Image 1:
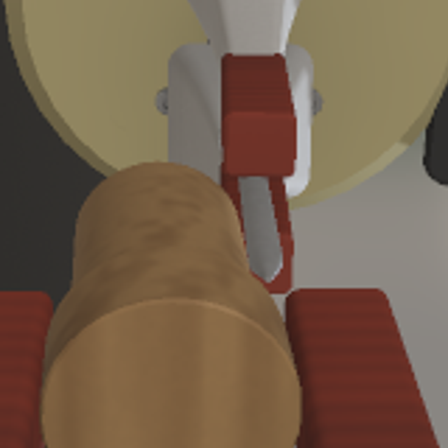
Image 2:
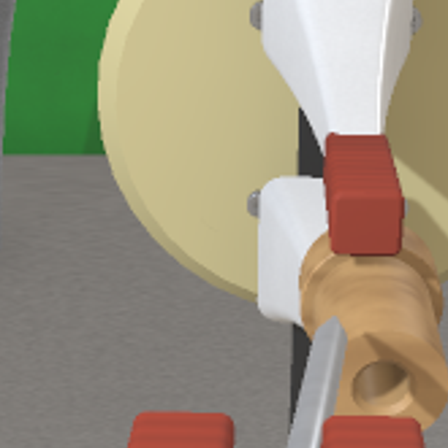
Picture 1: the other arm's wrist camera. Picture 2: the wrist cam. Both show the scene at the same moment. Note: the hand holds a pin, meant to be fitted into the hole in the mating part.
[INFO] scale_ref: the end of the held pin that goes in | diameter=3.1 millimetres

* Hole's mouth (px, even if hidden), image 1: [157, 237]
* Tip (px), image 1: [268, 279]
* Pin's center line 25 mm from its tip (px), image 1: [254, 192]
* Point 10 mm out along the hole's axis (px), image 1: [153, 186]
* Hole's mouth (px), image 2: [384, 388]
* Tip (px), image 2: [335, 317]
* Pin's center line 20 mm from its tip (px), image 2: [312, 422]
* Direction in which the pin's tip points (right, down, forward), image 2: [0.09, -0.36, 0.93]
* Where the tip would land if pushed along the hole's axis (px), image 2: [334, 305]
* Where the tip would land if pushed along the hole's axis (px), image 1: [272, 294]
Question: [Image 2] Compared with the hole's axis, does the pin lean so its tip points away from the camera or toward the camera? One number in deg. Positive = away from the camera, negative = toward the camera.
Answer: +5.0
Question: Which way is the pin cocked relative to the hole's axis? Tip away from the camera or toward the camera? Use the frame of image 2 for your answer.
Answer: Away
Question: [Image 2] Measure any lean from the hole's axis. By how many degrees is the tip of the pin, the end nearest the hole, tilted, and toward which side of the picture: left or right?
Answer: 7.0° to the right
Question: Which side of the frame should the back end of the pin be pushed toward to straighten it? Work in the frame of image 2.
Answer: Right
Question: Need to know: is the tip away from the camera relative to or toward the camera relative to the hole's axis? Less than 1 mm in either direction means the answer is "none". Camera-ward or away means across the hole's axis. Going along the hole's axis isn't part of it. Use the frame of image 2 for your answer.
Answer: Toward
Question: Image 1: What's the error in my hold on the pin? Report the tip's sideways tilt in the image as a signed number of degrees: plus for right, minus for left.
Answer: -2.6°
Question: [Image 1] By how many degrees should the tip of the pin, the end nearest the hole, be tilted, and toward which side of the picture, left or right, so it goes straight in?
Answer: 2.6° to the right
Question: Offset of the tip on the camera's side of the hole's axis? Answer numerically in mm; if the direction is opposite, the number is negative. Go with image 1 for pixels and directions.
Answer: -6.9
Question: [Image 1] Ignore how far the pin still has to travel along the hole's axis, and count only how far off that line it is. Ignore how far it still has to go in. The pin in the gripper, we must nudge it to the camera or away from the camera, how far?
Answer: To the camera, 6.9 mm.
